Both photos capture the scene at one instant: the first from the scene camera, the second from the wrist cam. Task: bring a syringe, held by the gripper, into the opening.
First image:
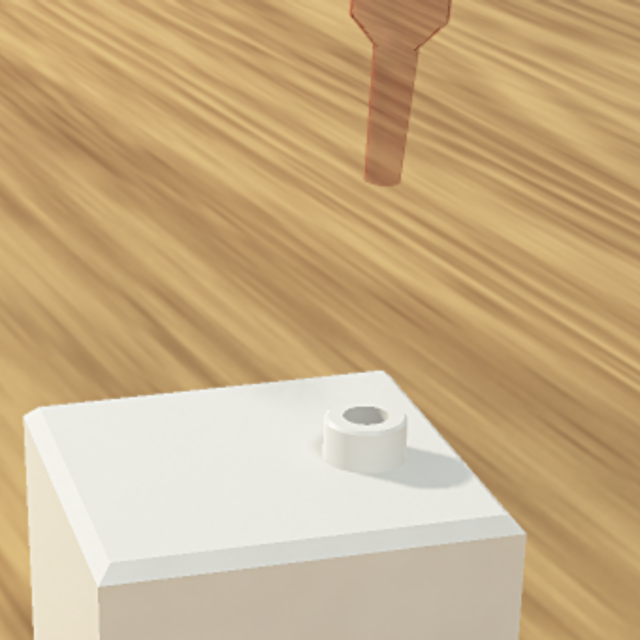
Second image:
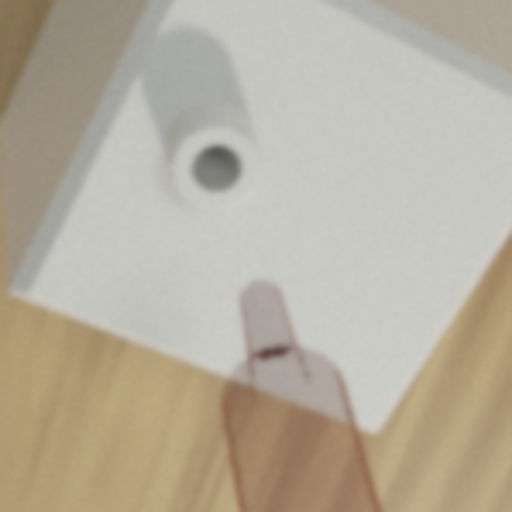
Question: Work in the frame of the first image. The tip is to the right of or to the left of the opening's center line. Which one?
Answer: Right
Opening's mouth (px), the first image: (365, 415)
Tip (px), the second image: (260, 299)
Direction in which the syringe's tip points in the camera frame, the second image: [-0.15, -0.63, 0.76]
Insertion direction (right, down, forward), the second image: [-0.18, -0.67, 0.72]
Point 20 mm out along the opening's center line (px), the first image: (371, 250)
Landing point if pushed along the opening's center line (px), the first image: (373, 421)
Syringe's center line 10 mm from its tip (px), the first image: (391, 89)
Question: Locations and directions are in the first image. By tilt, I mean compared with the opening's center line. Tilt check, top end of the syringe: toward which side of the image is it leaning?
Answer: Right
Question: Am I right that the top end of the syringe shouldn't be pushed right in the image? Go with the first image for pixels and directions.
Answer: Yes
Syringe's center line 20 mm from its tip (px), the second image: (287, 415)
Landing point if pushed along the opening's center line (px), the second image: (221, 153)
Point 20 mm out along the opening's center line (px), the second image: (242, 268)
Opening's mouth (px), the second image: (216, 168)
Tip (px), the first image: (382, 180)
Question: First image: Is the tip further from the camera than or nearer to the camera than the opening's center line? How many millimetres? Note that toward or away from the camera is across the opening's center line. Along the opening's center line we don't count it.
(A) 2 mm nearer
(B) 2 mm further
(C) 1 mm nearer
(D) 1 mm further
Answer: A
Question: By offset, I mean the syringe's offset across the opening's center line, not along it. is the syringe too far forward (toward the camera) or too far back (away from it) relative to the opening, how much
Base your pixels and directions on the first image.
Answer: too far forward, 2 mm
